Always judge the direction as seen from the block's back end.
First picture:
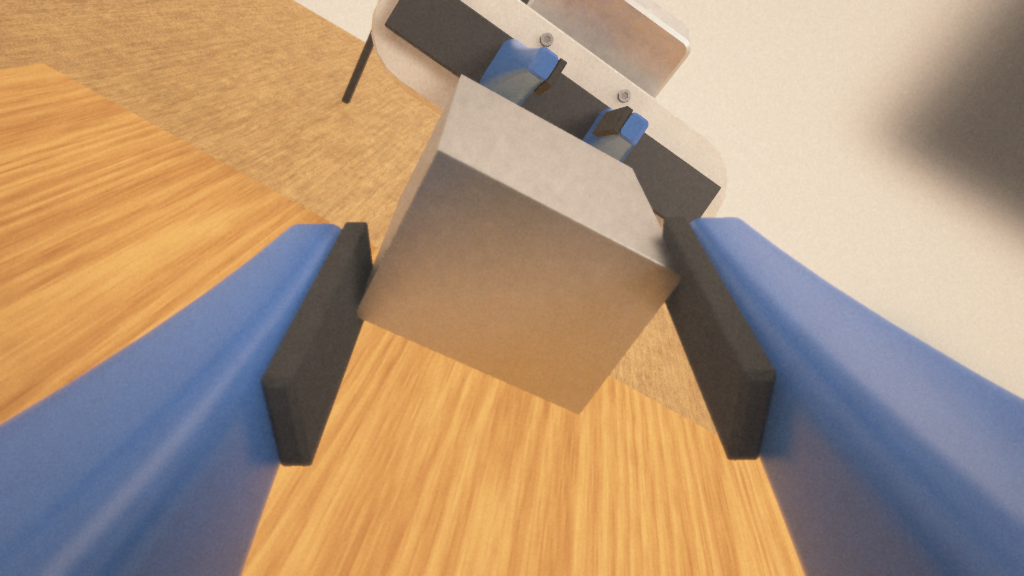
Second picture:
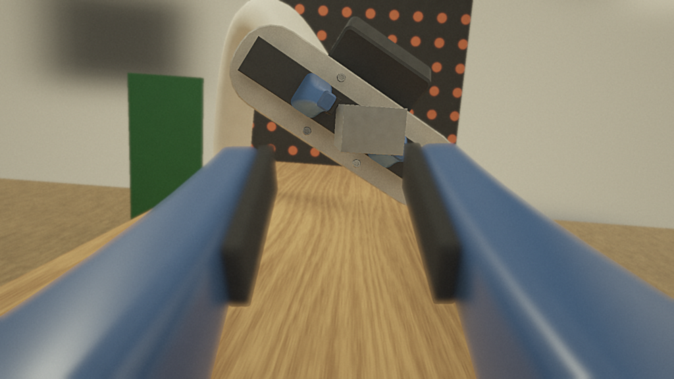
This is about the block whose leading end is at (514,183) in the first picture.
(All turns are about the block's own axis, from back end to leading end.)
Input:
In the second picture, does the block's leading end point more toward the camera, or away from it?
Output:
Toward
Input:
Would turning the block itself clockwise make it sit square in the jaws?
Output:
No
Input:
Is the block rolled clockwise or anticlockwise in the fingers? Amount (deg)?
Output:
Clockwise, 30°
